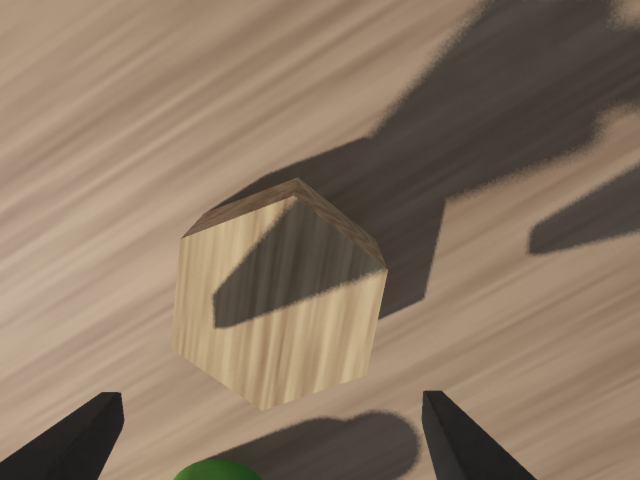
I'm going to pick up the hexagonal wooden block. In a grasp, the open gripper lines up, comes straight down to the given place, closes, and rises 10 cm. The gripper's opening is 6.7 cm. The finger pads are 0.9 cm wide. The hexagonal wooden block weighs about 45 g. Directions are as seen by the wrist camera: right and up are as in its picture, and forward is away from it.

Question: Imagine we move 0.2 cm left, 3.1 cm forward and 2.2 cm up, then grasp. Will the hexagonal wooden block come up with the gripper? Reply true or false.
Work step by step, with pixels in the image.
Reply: Open fingertips: (158, 294) and (393, 293)
Their height above the table: 2.0 cm
Way in: clear.
The fingers overlap it by 0.9 cm from their tips.
Width at the pads: 5.6 cm
Once gripped, the pads press on it about 10° from head-on.
Weight: about 45 g
Center of mass: (280, 289), 0.1 cm horizontally from the middle of where it's gripped
The pads can hold that.
Answer: true
